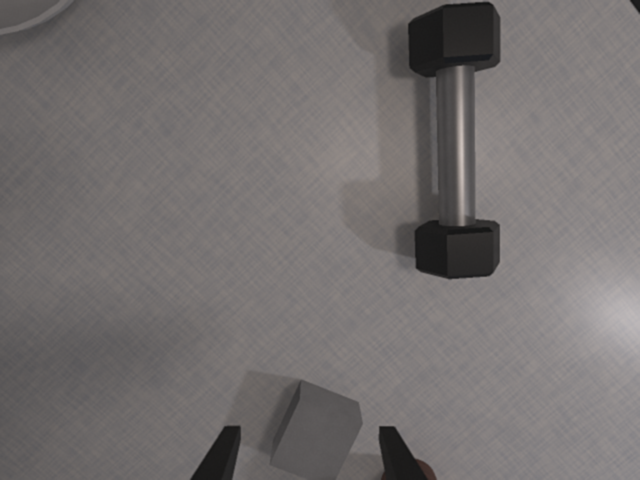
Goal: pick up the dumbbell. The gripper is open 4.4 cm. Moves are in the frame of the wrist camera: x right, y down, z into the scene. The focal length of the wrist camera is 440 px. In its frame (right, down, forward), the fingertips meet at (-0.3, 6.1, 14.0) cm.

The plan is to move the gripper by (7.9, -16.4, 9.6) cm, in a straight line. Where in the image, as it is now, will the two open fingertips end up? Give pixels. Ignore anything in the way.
(420, 49) and (502, 50)

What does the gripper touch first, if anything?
Nothing

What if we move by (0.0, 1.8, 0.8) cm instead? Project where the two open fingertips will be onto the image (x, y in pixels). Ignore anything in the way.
(244, 474) and (375, 474)

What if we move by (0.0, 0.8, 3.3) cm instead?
(256, 415) and (367, 415)

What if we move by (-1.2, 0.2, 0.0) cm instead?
(201, 438) and (340, 438)

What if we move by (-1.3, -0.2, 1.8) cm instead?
(214, 405) and (337, 406)

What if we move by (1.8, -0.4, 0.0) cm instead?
(297, 418) and (435, 419)

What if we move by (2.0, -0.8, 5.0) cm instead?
(308, 363) and (409, 363)
